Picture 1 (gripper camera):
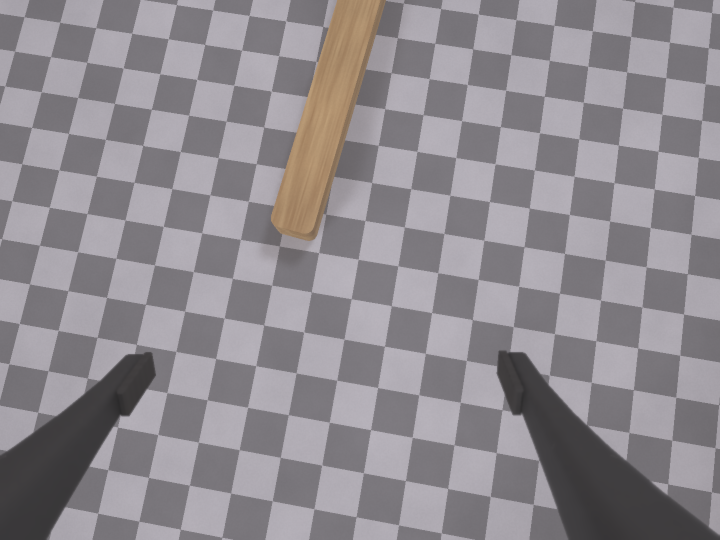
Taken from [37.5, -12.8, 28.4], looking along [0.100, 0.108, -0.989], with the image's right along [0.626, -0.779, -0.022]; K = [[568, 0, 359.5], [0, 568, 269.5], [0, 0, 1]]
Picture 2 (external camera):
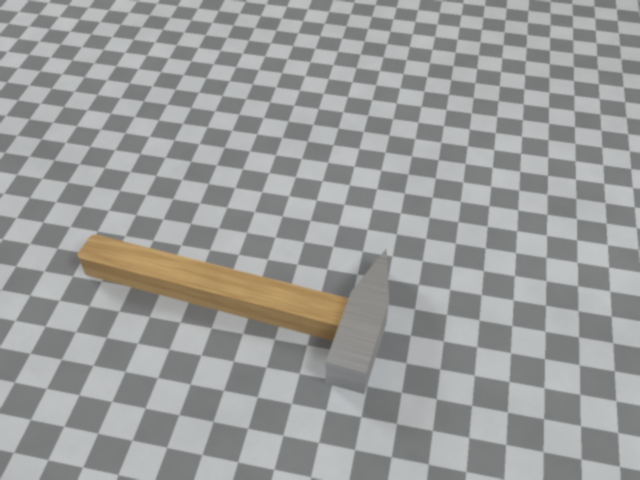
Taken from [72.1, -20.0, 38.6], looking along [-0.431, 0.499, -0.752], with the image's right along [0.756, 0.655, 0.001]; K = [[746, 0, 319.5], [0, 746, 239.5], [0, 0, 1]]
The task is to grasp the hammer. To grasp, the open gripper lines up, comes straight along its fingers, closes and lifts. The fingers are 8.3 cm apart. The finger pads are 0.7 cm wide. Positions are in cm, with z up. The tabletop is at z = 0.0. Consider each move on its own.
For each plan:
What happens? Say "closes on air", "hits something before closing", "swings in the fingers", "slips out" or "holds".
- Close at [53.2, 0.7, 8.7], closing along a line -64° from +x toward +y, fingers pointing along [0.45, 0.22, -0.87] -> closes on air
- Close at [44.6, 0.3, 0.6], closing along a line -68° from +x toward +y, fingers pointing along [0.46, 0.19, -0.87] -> hits something before closing
